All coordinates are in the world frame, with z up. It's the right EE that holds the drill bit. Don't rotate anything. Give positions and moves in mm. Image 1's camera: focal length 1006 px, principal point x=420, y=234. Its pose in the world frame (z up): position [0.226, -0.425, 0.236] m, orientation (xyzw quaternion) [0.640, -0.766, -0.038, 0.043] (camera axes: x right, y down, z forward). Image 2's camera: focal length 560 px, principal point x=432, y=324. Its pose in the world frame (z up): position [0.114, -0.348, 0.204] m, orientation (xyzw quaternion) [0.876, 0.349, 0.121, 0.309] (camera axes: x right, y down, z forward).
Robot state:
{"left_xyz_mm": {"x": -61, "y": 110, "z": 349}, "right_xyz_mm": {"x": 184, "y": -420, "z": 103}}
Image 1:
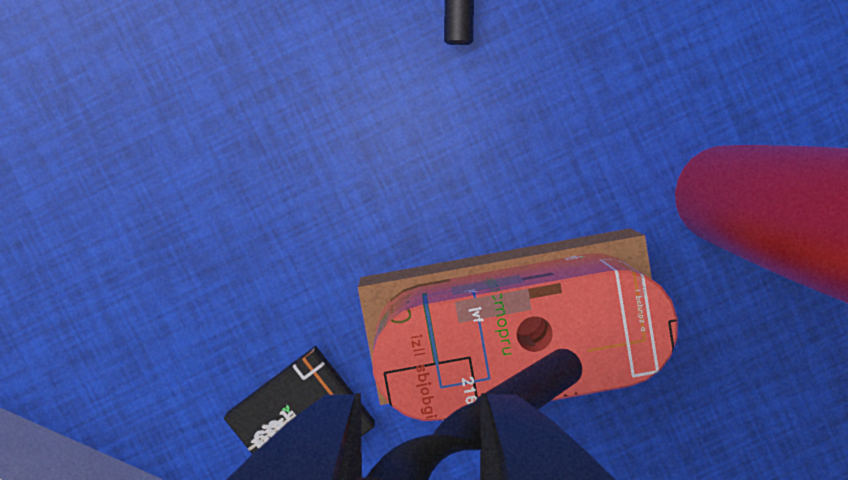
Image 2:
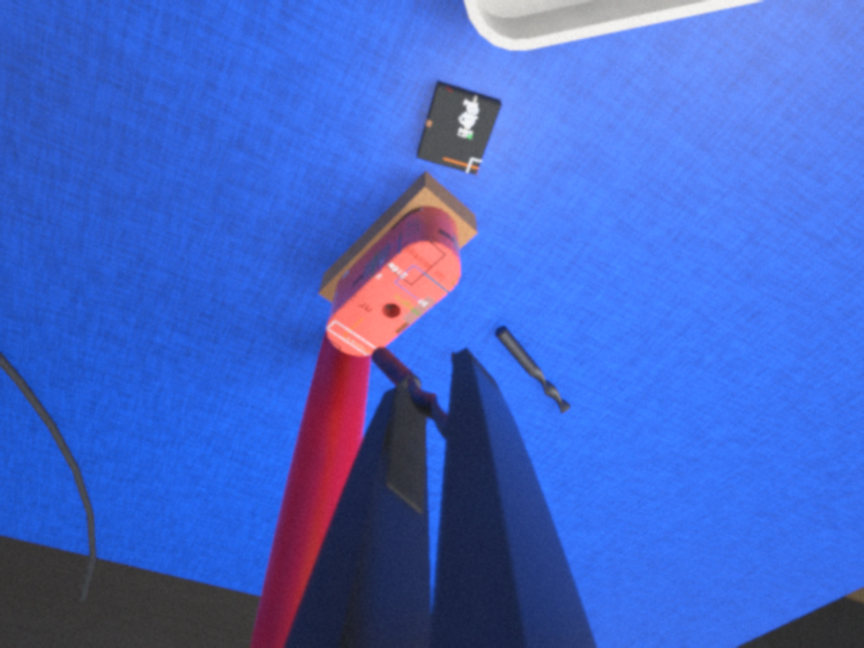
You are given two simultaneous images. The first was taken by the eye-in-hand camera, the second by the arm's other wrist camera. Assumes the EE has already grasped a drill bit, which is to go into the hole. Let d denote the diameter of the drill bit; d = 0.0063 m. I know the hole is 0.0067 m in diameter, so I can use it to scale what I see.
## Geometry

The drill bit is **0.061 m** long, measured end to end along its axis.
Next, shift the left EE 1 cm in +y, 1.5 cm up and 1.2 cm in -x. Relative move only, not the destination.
{"x": -12, "y": 10, "z": 15}
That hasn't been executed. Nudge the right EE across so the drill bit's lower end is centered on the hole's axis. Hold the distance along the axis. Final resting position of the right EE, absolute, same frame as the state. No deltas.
{"x": 185, "y": -418, "z": 103}
